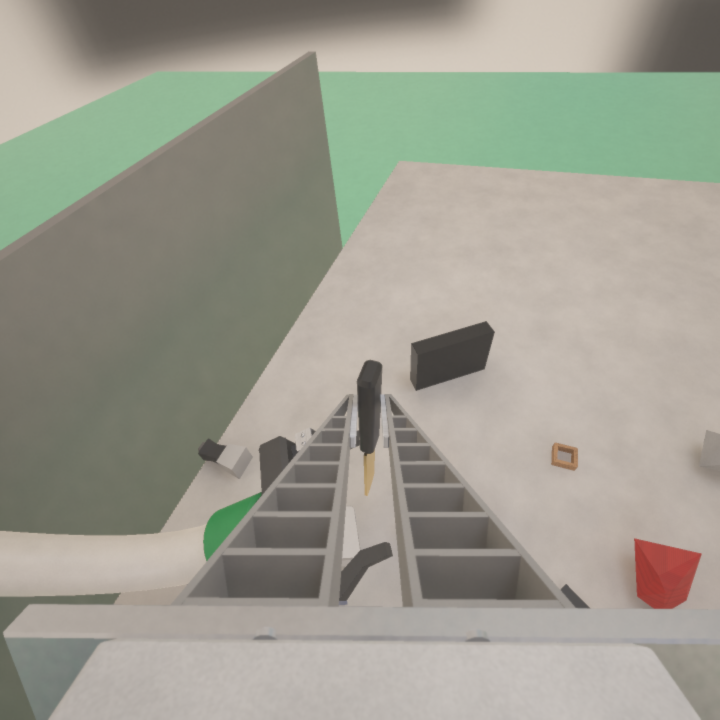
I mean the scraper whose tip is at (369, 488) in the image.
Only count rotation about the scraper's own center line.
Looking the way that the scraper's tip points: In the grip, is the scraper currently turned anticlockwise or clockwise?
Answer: Clockwise
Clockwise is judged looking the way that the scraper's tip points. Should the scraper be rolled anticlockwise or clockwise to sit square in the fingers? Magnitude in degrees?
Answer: 18 degrees anticlockwise
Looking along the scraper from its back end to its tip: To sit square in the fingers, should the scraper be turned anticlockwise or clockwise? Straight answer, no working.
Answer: Anticlockwise
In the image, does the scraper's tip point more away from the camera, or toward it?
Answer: Away
